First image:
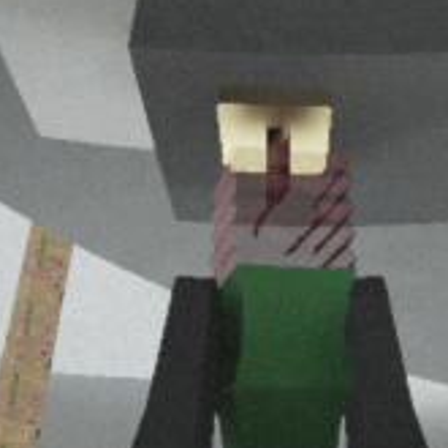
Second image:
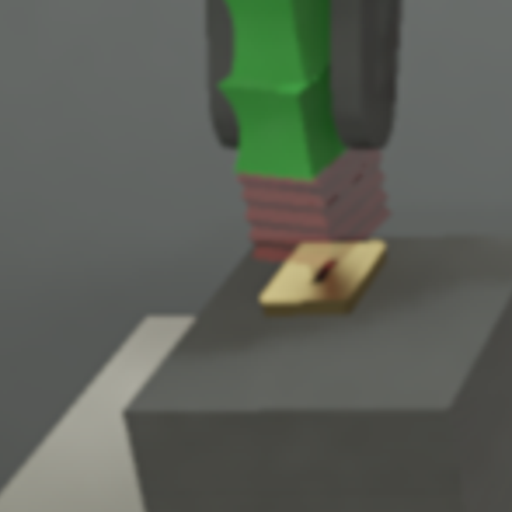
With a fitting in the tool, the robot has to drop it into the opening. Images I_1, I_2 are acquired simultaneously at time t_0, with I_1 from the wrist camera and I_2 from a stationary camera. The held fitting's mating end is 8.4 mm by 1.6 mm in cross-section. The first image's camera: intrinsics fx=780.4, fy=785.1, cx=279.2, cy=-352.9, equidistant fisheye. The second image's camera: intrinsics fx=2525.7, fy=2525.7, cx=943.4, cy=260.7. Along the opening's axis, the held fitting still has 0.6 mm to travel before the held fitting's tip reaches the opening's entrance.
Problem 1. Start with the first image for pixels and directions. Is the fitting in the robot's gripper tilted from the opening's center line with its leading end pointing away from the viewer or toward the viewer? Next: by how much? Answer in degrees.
3° toward

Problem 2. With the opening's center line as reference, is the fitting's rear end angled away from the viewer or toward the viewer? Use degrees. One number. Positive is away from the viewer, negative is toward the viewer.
3

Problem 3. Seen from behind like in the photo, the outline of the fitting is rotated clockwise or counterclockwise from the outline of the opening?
clockwise

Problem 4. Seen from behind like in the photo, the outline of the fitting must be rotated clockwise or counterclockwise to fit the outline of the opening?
counterclockwise

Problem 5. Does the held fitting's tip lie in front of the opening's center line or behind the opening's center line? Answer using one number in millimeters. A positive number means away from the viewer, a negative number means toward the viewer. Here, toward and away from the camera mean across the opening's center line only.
-1

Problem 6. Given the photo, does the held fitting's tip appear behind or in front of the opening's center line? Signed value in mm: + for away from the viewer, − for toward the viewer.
-1

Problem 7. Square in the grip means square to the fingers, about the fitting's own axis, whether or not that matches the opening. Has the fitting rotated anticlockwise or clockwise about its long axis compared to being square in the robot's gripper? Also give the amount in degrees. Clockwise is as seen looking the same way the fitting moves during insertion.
12° clockwise

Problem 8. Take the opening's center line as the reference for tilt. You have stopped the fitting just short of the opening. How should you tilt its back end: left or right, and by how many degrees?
Left, 2°

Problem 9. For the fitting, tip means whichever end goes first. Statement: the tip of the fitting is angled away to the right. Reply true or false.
false

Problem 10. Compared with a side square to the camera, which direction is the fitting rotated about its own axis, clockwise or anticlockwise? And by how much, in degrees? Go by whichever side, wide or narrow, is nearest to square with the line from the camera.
12° clockwise
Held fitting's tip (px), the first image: (277, 143)
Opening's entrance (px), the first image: (274, 141)
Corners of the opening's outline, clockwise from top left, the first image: (267, 127), (281, 127), (281, 155), (267, 154)
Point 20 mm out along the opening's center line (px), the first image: (269, 273)
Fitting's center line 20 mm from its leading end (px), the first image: (277, 278)
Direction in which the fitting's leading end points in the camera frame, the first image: [0.00, -0.50, 0.87]
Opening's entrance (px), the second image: (323, 271)
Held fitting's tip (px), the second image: (327, 265)
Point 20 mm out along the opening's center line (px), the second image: (303, 157)
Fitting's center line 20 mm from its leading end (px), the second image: (309, 154)
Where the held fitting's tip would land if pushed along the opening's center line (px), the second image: (328, 268)
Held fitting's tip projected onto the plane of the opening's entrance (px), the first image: (278, 139)

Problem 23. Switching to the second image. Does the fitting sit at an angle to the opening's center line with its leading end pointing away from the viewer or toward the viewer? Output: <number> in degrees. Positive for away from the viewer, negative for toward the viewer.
3

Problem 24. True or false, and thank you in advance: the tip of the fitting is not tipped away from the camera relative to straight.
False

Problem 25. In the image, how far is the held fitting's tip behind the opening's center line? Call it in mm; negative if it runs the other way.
1
